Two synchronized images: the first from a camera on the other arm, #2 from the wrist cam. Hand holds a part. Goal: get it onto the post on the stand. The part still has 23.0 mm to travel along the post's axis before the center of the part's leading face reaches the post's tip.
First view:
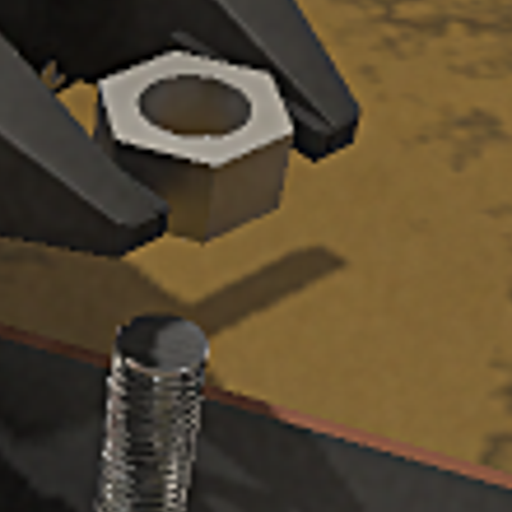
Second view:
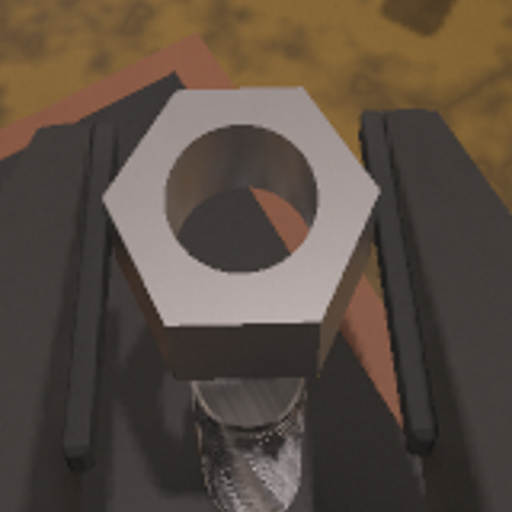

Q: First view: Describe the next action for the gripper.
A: It's lined up and straight, so slide it straight on.
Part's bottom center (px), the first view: (183, 185)
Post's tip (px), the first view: (162, 341)
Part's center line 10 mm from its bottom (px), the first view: (194, 107)
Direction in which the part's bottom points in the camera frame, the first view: [-0.01, 0.67, 0.74]
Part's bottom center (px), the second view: (243, 255)
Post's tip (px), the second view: (248, 364)
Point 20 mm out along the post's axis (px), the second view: (244, 272)
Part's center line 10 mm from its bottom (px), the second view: (241, 195)
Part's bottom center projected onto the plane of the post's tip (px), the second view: (248, 364)
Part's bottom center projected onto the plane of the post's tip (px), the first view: (162, 342)
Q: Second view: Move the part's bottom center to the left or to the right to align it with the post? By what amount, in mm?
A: 0.0 mm
